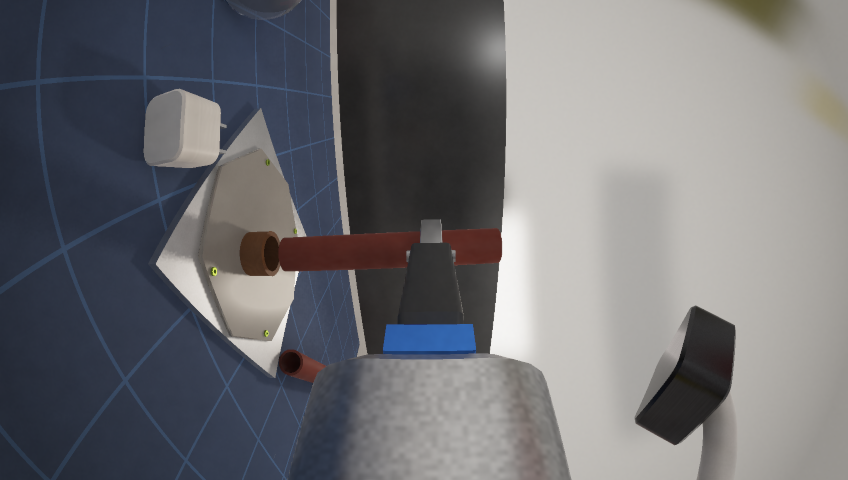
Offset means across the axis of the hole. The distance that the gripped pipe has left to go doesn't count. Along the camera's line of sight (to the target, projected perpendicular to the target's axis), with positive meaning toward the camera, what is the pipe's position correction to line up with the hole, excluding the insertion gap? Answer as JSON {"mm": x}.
{"mm": 7}
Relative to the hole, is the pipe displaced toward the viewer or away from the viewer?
Away from the viewer
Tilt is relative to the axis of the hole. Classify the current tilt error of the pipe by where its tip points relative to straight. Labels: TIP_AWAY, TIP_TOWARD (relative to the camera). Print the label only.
TIP_TOWARD
